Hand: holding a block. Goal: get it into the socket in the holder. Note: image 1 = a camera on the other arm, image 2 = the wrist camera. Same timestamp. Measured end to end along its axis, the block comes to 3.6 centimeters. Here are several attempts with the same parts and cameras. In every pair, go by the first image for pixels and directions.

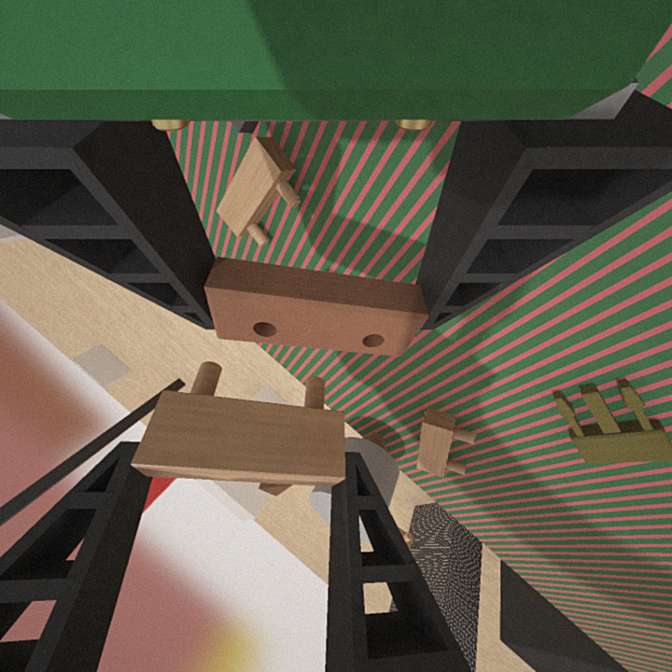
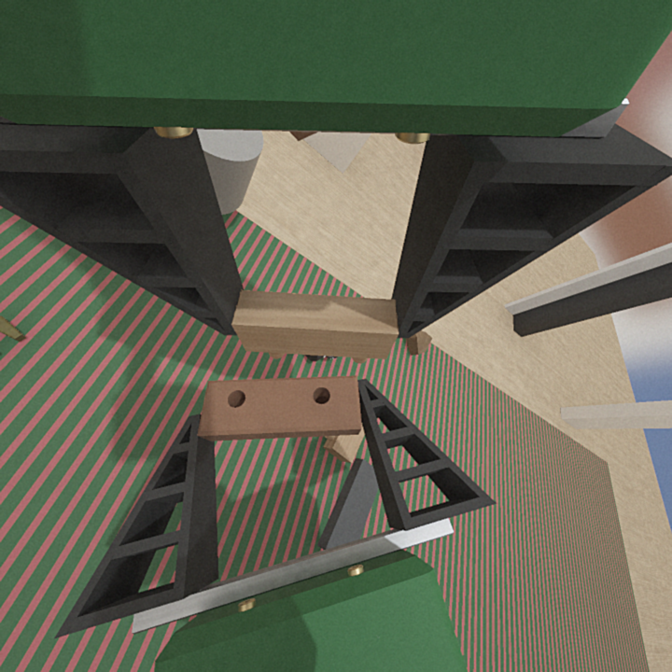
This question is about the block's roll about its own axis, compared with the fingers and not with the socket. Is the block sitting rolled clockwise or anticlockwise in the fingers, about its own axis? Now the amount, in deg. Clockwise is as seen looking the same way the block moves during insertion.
2 degrees clockwise
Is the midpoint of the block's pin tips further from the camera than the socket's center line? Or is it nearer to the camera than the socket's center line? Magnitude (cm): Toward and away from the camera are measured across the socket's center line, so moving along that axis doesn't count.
1.79 cm further
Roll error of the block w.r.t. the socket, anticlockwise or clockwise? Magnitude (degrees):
5 degrees clockwise
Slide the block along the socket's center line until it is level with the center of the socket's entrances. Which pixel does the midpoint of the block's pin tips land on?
[268, 357]
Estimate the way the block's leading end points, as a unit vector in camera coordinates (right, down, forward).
[0.01, -0.79, 0.61]

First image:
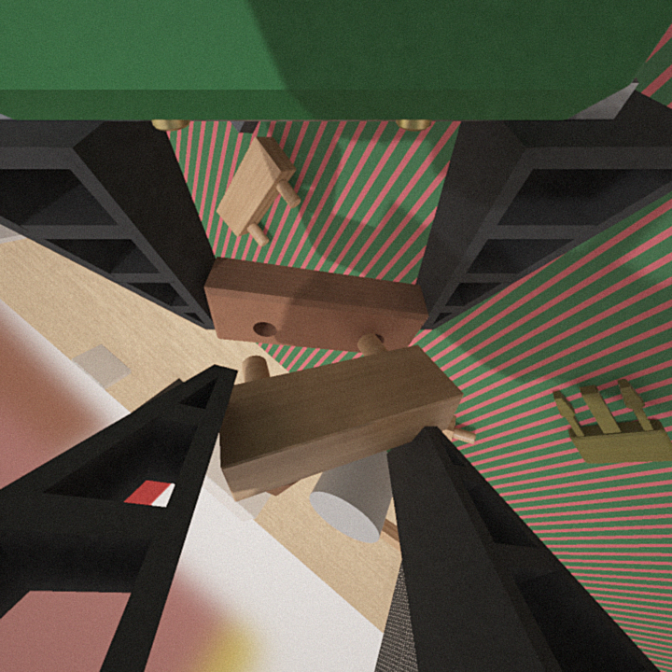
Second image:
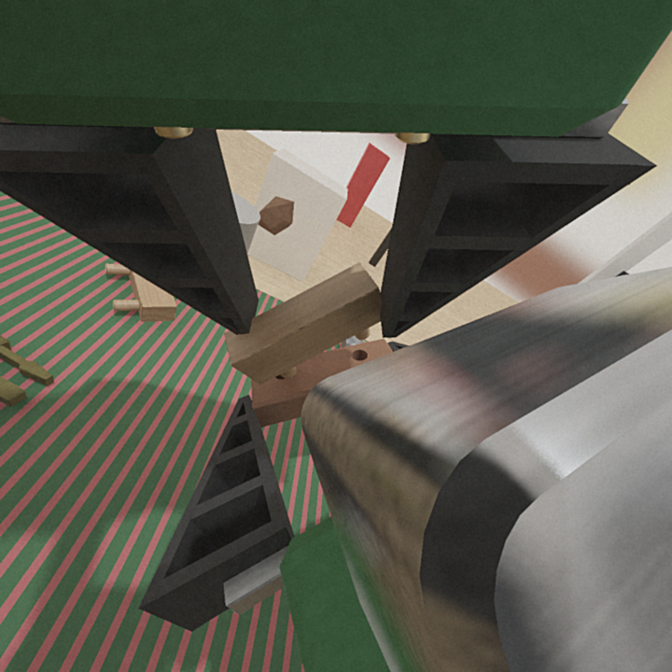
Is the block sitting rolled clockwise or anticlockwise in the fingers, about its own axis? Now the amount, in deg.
24 degrees anticlockwise
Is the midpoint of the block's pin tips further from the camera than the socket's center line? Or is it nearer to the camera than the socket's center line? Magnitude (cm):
0.14 cm nearer
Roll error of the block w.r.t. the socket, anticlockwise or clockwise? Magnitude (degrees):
5 degrees anticlockwise
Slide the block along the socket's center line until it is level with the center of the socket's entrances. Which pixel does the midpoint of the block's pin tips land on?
[314, 332]
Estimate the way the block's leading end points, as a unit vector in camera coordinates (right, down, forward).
[-0.35, -0.58, 0.74]

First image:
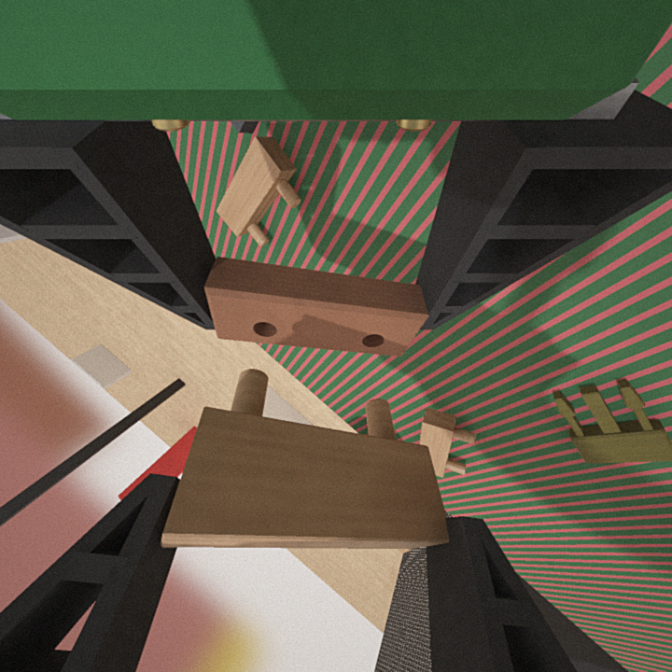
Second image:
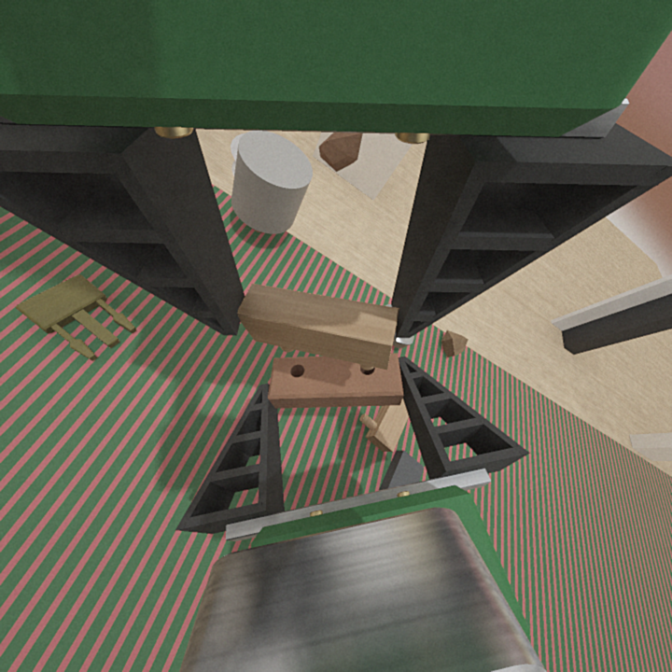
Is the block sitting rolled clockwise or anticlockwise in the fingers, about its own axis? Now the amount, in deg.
15 degrees clockwise
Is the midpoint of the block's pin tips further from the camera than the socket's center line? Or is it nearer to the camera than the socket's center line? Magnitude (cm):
0.38 cm nearer
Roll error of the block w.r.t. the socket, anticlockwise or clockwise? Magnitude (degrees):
16 degrees clockwise
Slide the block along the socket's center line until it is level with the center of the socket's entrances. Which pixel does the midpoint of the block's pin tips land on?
[322, 328]
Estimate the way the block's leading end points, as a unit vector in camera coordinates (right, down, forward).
[-0.03, -0.74, 0.67]

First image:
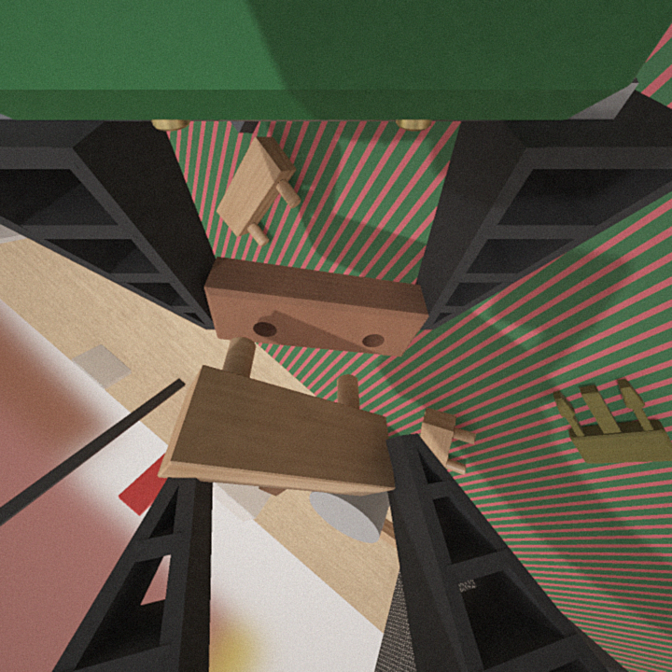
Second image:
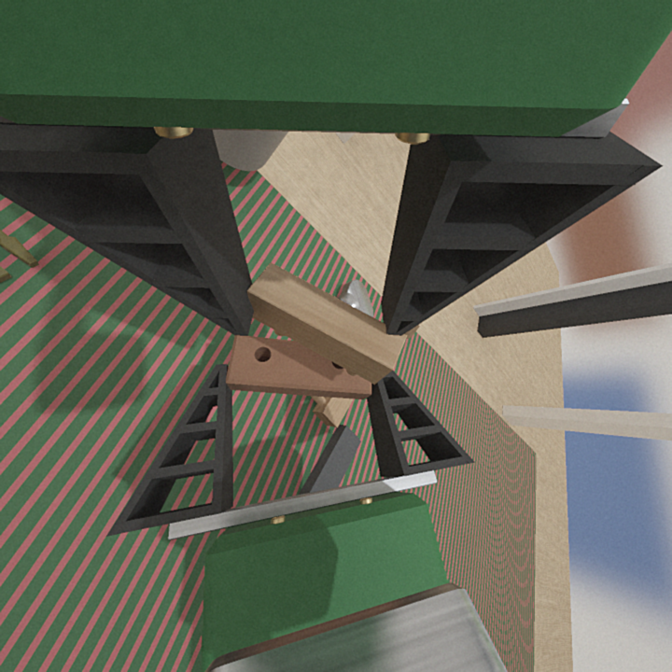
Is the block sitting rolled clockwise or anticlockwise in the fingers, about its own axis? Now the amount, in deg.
26 degrees clockwise
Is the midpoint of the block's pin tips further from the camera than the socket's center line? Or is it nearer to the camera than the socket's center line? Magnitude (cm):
0.08 cm further
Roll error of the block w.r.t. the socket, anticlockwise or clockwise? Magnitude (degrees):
25 degrees clockwise
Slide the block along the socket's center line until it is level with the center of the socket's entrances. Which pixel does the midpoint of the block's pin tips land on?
[302, 335]
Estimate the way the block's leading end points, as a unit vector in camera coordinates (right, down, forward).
[-0.01, -0.79, 0.61]

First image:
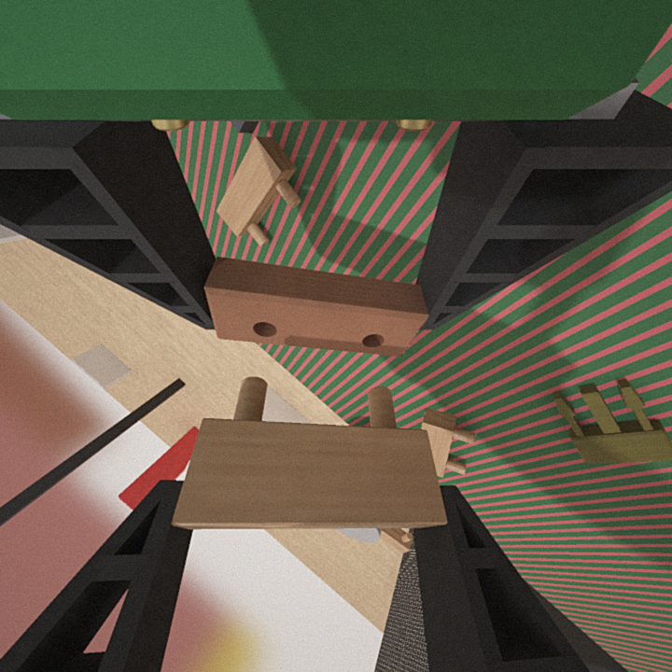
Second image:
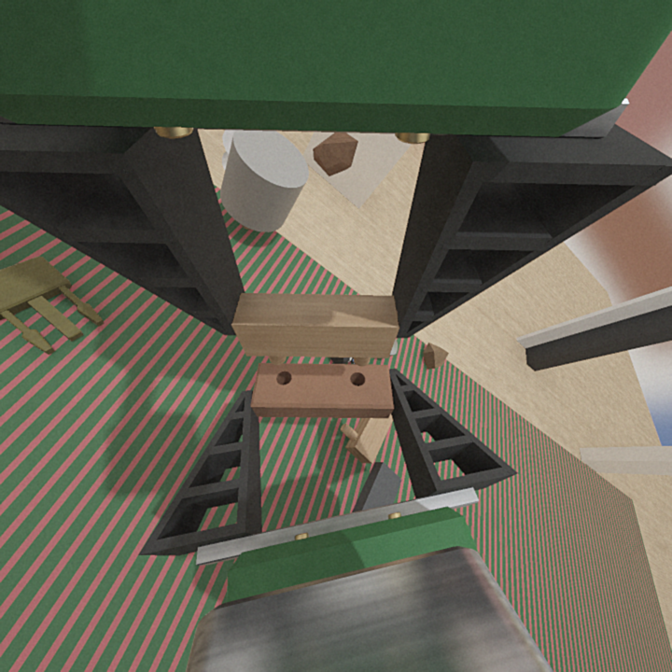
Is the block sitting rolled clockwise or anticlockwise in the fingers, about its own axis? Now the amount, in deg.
0 degrees
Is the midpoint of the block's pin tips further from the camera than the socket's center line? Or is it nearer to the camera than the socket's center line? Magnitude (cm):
0.00 cm
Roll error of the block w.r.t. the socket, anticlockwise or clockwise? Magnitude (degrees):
0 degrees
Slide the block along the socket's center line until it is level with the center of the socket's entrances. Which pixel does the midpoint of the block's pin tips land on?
[320, 335]
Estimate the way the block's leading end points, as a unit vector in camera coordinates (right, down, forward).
[-0.01, -0.79, 0.61]

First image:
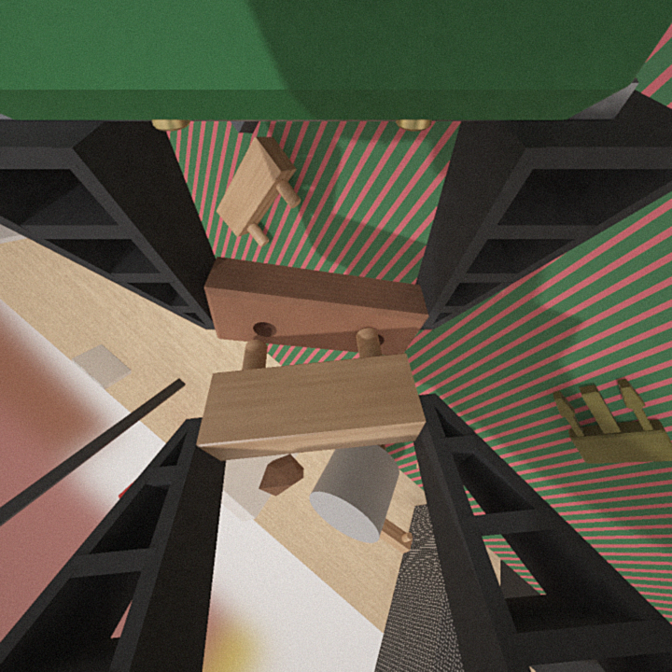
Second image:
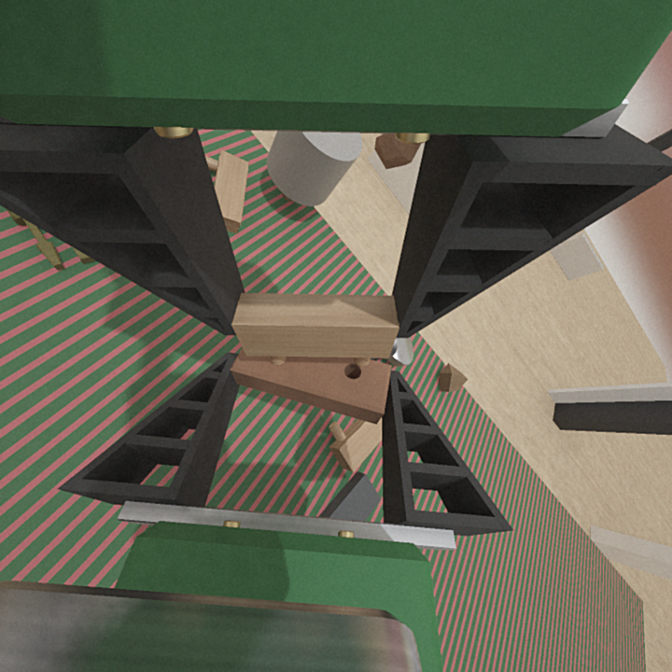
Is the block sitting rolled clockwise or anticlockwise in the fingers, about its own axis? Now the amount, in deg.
0 degrees
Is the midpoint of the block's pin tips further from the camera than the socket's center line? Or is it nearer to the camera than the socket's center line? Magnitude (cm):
0.03 cm further
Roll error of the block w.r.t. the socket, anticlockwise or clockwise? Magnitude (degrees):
14 degrees anticlockwise
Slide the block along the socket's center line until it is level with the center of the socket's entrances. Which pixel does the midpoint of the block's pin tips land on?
[311, 335]
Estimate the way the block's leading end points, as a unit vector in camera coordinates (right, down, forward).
[-0.08, -0.79, 0.61]
